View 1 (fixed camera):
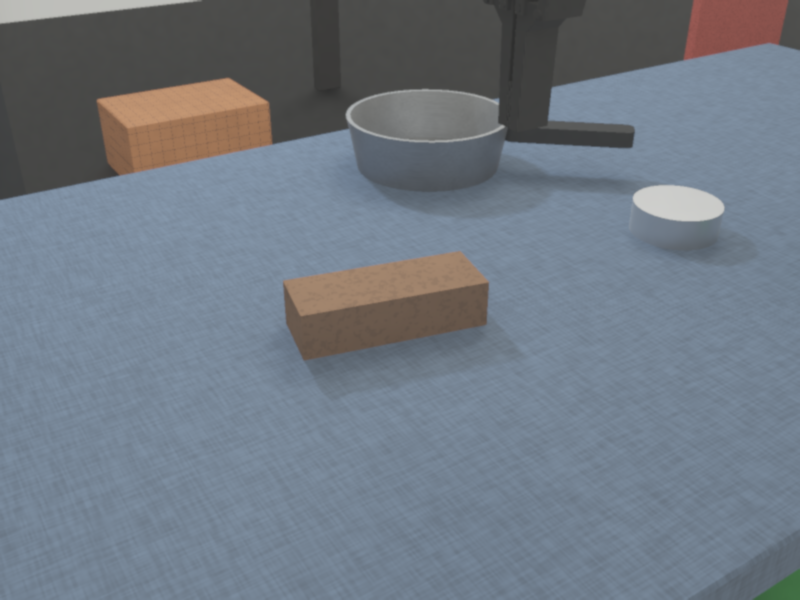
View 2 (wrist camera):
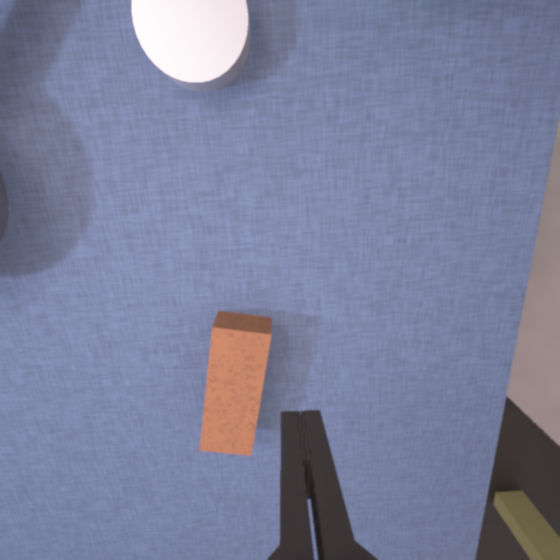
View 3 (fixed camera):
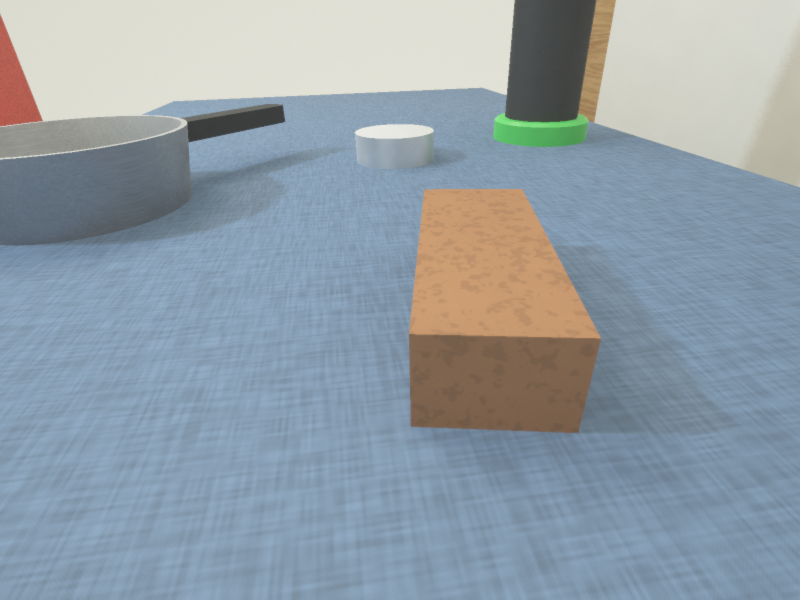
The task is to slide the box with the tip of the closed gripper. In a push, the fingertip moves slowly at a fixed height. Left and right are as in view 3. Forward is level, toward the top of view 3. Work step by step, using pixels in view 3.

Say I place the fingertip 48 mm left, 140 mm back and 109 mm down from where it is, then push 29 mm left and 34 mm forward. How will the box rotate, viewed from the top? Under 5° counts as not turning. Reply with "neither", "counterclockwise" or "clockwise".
Center of mass: (480, 278)
Path: (493, 402) to (368, 319)
Looking along the push, its line passes 56 mm left of the center of mass.
Pushing on the left turns it clockwise.
Answer: clockwise
